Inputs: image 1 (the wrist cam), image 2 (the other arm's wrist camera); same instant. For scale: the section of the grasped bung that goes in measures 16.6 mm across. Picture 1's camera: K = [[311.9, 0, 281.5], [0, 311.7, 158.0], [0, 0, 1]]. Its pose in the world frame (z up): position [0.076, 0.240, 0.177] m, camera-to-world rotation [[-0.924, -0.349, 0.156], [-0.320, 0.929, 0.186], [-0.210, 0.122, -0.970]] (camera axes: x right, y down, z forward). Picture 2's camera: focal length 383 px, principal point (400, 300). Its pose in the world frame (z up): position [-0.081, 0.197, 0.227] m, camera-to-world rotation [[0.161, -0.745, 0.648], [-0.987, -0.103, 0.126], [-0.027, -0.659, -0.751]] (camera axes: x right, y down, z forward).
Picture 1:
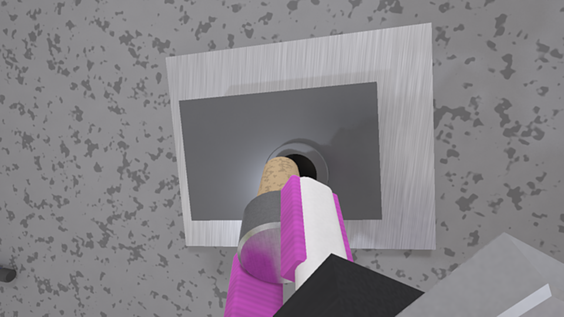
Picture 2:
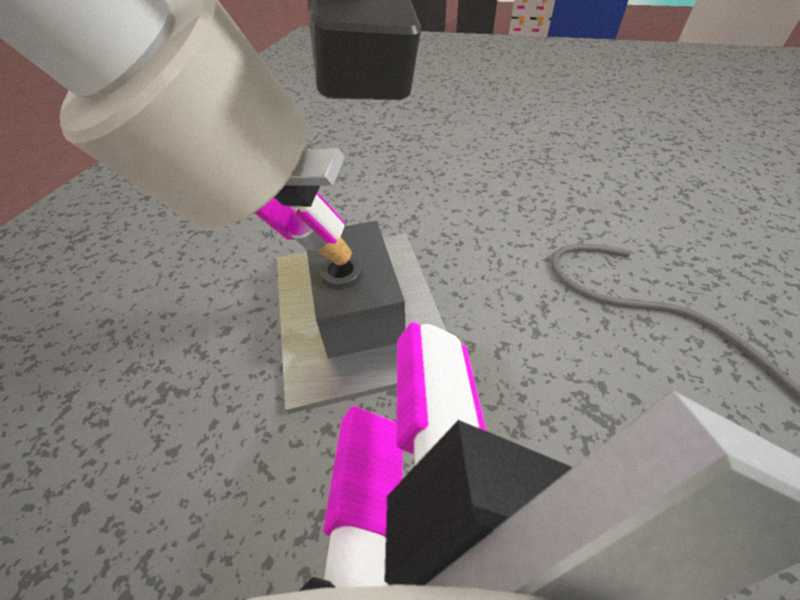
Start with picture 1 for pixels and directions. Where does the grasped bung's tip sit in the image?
(280, 171)
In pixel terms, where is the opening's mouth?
(295, 175)
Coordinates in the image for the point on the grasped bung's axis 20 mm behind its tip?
(280, 205)
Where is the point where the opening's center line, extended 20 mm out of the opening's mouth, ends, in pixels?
(285, 185)
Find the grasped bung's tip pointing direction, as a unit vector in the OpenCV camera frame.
[0.00, -0.51, 0.86]
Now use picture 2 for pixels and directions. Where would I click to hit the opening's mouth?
(340, 268)
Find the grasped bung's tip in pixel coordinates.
(342, 255)
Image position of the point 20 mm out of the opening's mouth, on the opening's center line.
(335, 244)
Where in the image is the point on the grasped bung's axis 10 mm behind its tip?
(334, 248)
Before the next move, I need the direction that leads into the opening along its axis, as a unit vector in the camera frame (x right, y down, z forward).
[0.03, 0.66, 0.75]
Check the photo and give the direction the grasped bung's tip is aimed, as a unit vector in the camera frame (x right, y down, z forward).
[0.39, 0.39, 0.84]
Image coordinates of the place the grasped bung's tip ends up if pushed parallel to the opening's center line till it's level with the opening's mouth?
(343, 263)
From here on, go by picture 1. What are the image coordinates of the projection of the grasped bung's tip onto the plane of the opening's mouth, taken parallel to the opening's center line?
(284, 169)
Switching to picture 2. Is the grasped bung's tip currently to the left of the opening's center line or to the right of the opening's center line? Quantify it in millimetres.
Right, 3 mm
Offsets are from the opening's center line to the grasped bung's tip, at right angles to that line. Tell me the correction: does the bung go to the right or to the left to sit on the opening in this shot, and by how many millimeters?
To the left, 3 millimeters
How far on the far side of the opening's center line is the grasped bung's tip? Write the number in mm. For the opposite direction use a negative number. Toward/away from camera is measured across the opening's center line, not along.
4
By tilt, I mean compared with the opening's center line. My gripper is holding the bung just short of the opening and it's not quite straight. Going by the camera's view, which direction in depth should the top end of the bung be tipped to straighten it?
Away from the camera
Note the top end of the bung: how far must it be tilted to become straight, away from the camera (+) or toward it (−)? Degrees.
11°
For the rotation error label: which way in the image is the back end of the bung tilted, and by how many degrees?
Left, 24°
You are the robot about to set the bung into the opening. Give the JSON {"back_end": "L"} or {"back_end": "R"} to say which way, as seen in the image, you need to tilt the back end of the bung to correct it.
{"back_end": "R"}
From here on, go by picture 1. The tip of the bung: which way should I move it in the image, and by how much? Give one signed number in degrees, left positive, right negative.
-11°
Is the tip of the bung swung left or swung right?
It's swung left.
